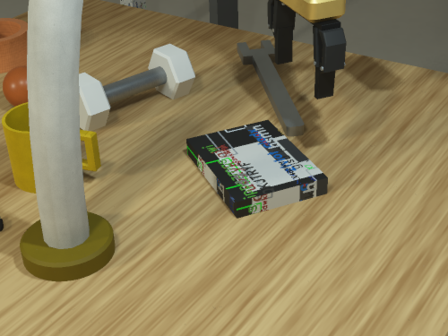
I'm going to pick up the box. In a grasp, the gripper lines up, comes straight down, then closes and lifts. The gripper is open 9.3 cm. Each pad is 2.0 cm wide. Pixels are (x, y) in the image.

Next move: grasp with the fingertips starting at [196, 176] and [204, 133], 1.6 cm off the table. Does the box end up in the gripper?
No
